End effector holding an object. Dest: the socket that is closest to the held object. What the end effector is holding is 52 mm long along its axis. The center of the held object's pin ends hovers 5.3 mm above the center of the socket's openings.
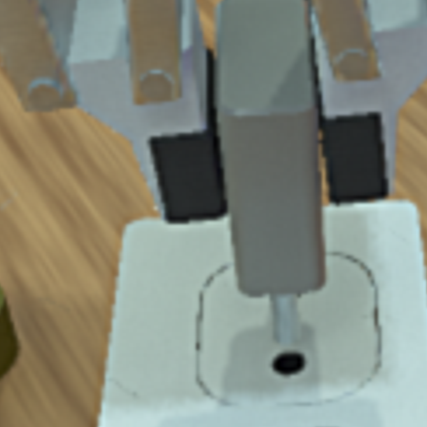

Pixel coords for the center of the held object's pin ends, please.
[284, 299]

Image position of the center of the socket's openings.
[288, 325]

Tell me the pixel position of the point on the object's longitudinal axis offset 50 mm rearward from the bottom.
[264, 58]

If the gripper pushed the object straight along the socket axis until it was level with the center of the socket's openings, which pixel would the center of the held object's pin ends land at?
[287, 321]

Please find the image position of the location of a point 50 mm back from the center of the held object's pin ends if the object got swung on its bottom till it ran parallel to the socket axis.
[253, 57]

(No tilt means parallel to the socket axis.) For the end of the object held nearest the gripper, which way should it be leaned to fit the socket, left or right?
left

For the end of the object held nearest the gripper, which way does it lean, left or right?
right

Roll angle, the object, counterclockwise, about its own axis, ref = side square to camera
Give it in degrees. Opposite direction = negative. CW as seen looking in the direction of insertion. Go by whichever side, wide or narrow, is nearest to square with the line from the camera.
-1
